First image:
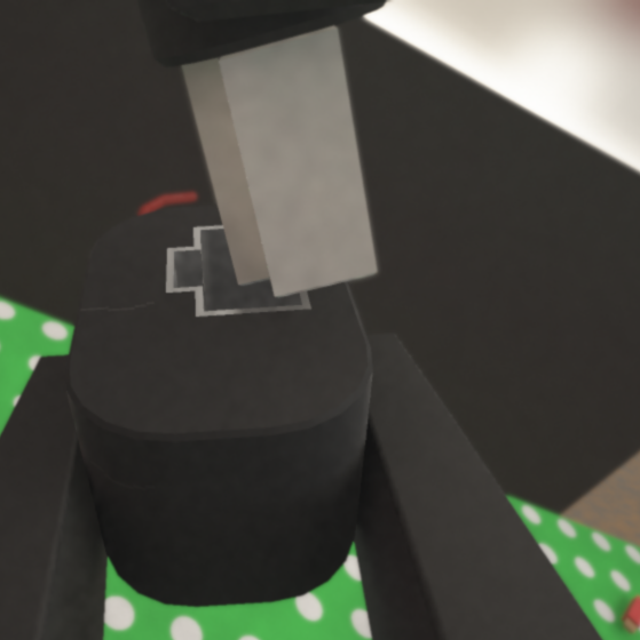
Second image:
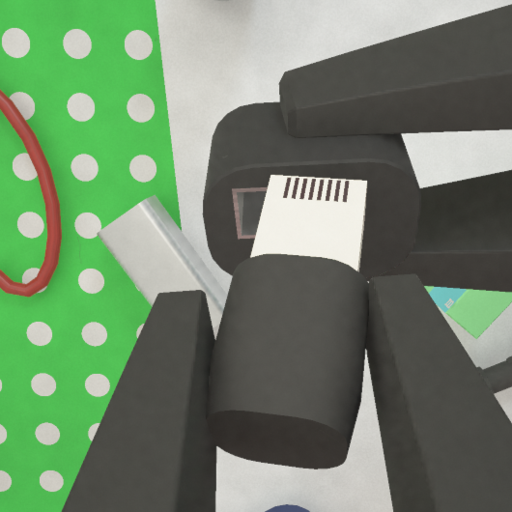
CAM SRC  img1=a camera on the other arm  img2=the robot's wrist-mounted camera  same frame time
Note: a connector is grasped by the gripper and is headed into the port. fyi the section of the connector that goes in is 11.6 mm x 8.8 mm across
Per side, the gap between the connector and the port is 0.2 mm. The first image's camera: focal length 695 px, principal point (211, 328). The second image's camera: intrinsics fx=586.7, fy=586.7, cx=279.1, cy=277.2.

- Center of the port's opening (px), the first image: (246, 264)
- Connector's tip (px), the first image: (313, 256)
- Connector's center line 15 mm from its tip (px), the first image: (267, 33)
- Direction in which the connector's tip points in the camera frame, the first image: [0.25, 0.87, 0.43]
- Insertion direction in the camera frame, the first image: [0.06, 0.80, 0.60]
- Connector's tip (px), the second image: (319, 195)
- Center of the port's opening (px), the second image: (284, 212)
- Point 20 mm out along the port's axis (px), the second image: (287, 320)
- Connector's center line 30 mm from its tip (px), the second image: (280, 421)
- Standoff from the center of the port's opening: 3.1 mm
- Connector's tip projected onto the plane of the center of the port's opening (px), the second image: (317, 182)
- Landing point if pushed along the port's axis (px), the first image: (311, 292)
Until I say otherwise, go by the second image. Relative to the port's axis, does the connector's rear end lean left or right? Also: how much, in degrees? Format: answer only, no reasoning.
Left, 11°
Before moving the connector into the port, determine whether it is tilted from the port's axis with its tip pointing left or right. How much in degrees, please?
Right, 11°
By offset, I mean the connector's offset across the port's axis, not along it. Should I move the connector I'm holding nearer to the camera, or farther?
I should move it farther.
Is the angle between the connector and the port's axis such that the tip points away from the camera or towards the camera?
Towards
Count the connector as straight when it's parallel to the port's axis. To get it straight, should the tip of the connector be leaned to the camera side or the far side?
Lean it 11° to the far side.
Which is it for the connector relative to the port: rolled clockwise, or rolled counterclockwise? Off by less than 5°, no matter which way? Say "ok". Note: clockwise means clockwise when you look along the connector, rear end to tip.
ok
